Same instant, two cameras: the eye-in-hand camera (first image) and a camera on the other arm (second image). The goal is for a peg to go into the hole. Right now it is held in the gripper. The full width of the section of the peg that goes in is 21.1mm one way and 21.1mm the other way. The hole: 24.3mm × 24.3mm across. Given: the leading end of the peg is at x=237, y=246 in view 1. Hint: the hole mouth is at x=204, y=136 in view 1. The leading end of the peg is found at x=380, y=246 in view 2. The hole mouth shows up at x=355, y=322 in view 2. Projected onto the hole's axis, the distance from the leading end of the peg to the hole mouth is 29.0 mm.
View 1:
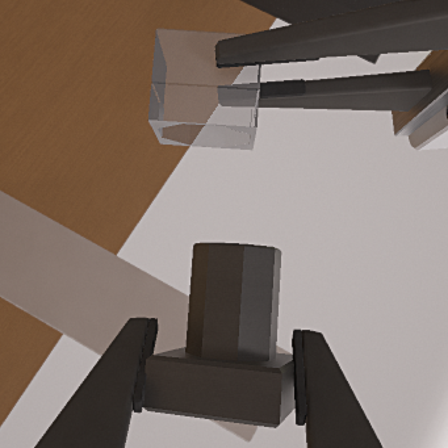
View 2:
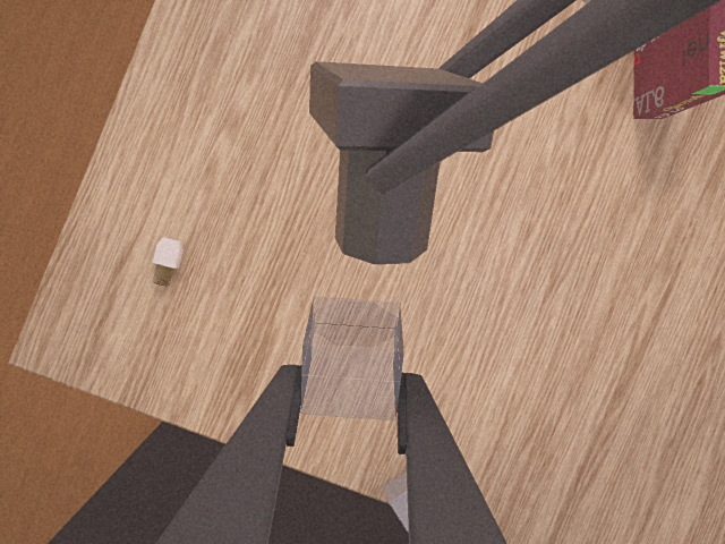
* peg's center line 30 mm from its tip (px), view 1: x=230, y=366
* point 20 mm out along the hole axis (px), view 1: x=199, y=210
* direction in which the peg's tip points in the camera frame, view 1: [0.07, -0.99, 0.13]
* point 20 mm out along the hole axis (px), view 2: x=359, y=259
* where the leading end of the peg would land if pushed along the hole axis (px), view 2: x=371, y=344
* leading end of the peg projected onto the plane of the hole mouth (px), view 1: x=245, y=134
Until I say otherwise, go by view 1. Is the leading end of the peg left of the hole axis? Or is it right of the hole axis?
right
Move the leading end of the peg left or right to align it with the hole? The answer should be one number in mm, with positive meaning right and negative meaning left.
-11
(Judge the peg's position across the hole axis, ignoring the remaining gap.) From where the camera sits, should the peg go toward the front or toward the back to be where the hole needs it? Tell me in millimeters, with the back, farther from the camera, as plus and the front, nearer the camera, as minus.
+5 mm
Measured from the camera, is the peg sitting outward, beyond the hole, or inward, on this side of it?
Inward
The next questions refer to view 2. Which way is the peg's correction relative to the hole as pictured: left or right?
Left
